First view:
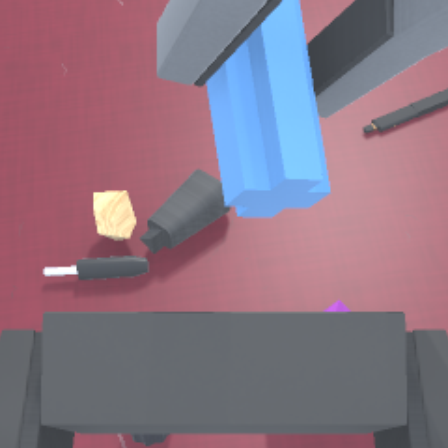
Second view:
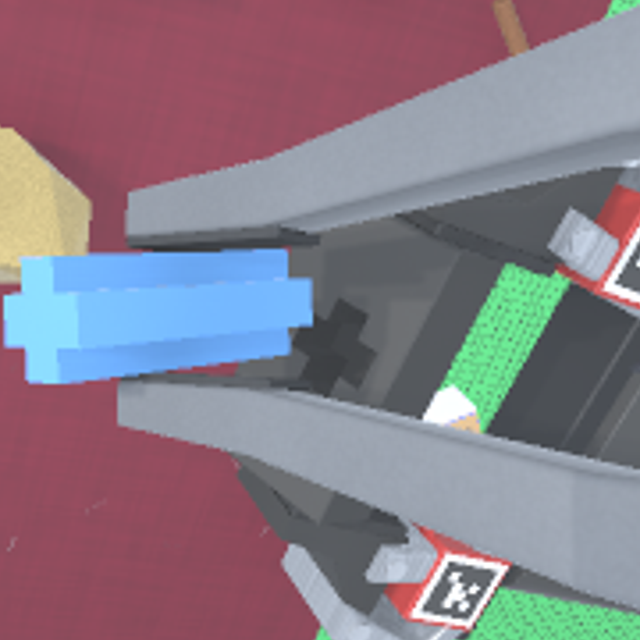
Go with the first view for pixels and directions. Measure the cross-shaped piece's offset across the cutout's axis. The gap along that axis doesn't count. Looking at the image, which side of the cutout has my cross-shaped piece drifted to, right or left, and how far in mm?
Right, 6.6 mm
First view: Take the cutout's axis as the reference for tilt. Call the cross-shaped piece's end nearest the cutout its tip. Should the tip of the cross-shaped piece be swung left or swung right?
It should be swung left.
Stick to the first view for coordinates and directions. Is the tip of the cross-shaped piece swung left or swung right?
It's swung right.
